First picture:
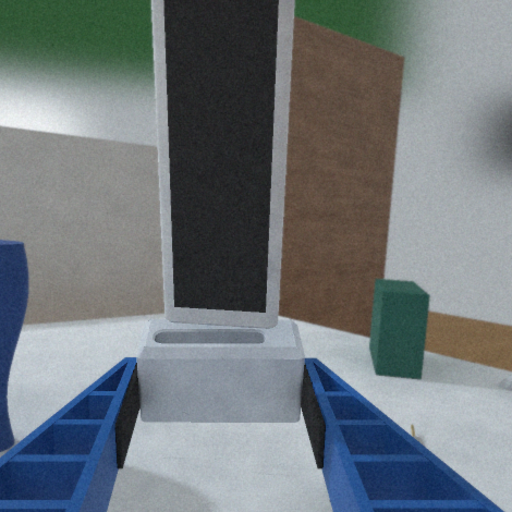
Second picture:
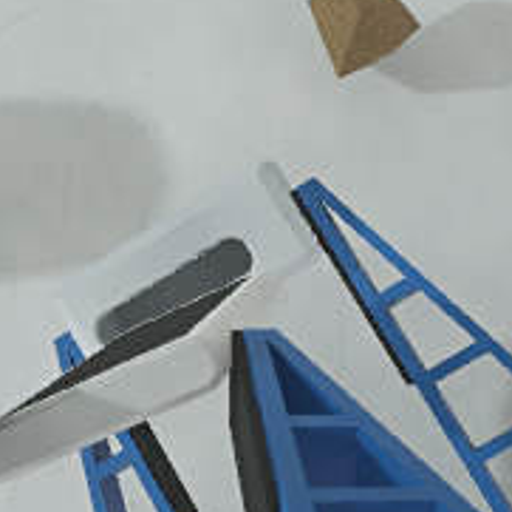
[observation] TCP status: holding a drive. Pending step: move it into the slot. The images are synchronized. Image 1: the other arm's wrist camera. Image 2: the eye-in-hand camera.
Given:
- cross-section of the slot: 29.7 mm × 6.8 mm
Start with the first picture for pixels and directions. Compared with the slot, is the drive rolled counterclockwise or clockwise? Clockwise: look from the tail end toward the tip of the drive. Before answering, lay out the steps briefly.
Across its tip, its midline runs from [169, 318] to [274, 325]
Matched to the slot, that would run from [168, 321] to [274, 321]
So it's rolled about 7° clockwise
Answer: clockwise
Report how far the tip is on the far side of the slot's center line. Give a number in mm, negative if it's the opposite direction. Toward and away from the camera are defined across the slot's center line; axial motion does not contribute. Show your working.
Tip at [221, 321], slot at [210, 336]
Gap along the axis ≈ 7.3 mm
Pushed straight in, it lands at [221, 346]
Its miss has a component of 10.1 px towards the camera
Scale that way ≈ 1.91 px/mm
Offset = 10.1 / 1.91 = 5.3 mm
Answer: -5.3
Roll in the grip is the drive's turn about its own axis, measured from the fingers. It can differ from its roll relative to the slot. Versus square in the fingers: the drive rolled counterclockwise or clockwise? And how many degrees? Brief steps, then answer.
Across its tip, its midline runs from [169, 318] to [274, 325]
Square in the fingers, that would run from [178, 308] to [267, 335]
So it's rolled about 25° counterclockwise
Answer: 25 degrees counterclockwise
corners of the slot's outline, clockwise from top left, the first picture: [156, 329], [264, 330], [265, 342], [153, 342]
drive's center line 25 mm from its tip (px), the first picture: [221, 229]
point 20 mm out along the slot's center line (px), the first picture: [209, 268]
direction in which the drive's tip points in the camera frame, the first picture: [-0.01, 0.90, 0.44]
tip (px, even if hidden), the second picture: [199, 317]
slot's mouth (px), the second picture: [173, 295]
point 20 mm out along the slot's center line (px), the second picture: [156, 307]
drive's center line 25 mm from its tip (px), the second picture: [179, 335]
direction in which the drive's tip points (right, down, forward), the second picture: [0.16, -0.03, 0.99]
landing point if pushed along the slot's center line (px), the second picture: [205, 313]
